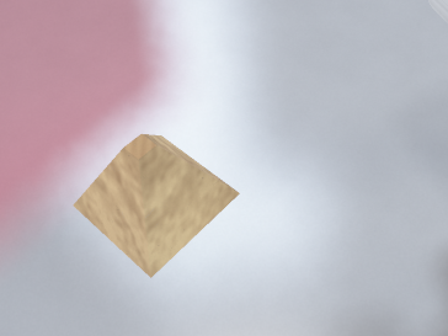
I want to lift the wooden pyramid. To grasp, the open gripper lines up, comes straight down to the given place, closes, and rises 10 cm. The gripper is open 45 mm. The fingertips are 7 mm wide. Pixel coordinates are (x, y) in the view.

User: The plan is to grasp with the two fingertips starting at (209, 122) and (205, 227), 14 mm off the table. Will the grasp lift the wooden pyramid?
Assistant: No.
